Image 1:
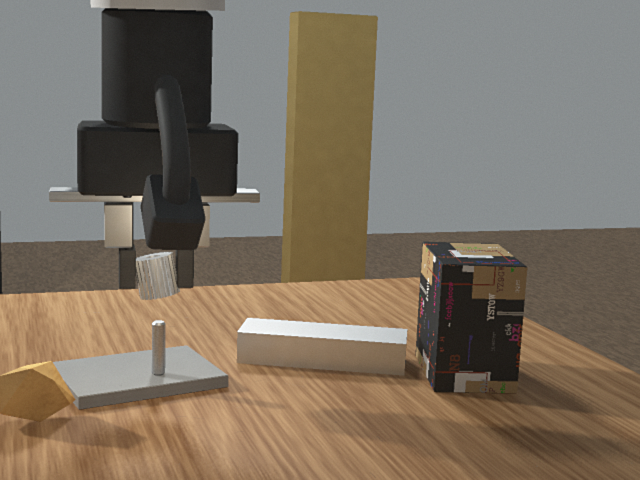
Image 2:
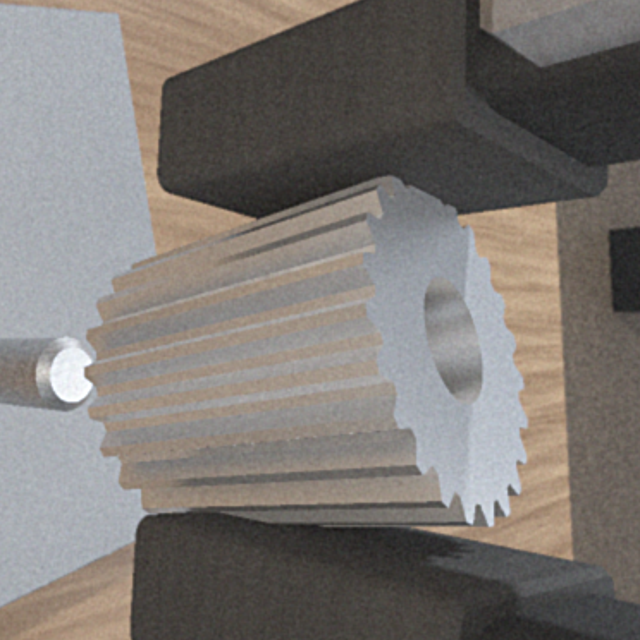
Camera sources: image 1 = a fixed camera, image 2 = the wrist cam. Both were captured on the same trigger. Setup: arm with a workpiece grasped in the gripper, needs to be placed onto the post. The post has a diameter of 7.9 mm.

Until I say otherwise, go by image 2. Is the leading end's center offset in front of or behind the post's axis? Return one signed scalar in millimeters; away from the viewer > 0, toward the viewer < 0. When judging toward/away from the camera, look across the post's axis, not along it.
-0.5

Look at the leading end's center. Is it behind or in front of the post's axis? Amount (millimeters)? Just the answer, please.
0.5 mm in front

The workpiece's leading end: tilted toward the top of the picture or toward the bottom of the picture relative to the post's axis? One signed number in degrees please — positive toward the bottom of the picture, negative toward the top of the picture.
+10.6

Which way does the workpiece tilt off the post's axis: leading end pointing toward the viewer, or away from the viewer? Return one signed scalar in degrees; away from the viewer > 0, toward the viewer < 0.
-4.6

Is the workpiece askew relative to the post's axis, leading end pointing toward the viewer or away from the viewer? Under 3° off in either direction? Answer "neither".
toward

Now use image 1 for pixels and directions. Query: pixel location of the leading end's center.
(160, 294)

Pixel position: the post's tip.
(158, 321)

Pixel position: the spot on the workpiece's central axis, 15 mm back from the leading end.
(155, 269)

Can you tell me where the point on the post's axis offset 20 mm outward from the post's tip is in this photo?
(159, 288)

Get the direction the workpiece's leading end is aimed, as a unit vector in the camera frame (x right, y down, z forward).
[0.16, 0.98, 0.15]

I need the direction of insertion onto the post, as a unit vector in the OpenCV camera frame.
[-0.04, 0.98, 0.19]

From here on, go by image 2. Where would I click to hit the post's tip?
(72, 374)

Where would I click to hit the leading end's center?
(181, 387)

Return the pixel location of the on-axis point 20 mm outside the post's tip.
(216, 382)

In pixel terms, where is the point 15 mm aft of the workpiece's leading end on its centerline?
(339, 359)

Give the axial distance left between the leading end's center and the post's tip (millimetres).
16.4

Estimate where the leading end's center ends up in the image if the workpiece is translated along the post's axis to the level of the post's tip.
(68, 380)

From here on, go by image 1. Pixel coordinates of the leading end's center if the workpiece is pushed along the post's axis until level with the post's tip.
(159, 321)

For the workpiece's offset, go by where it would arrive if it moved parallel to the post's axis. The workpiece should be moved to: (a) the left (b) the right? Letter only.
a

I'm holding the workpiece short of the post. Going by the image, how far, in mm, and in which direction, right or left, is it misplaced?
0.6 mm, right
